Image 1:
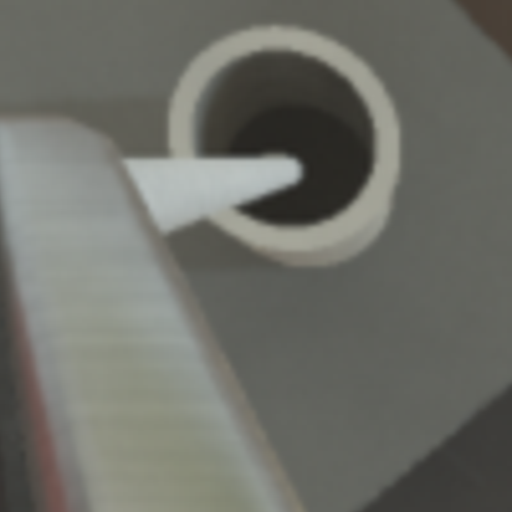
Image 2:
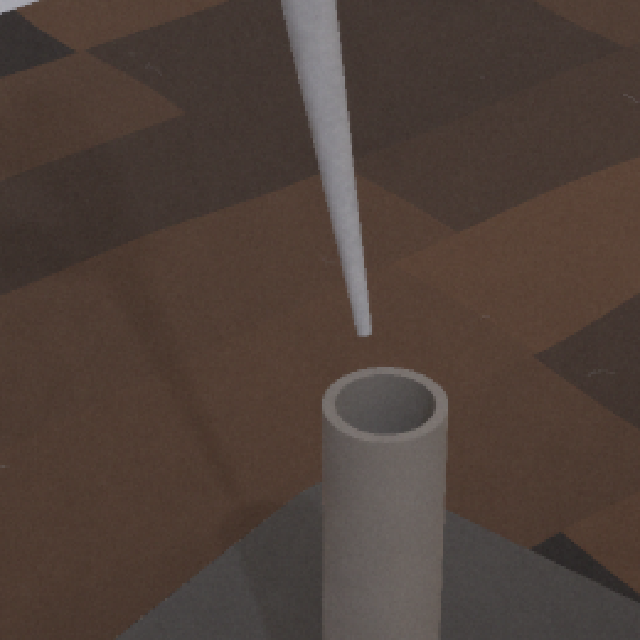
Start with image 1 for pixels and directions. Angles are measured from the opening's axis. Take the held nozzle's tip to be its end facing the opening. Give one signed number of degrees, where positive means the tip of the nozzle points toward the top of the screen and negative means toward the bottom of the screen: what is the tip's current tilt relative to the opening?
5

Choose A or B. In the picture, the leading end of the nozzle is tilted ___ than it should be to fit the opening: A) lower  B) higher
B

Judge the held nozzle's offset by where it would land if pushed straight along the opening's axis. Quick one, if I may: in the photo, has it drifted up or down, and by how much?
Down, 2.1 mm

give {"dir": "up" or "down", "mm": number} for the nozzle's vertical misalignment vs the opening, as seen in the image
{"dir": "down", "mm": 2.1}

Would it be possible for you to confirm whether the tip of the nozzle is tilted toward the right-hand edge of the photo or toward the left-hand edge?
It is tilted toward the right-hand edge.

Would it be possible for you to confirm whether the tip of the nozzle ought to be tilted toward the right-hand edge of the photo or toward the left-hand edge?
It ought to be tilted toward the left-hand edge.
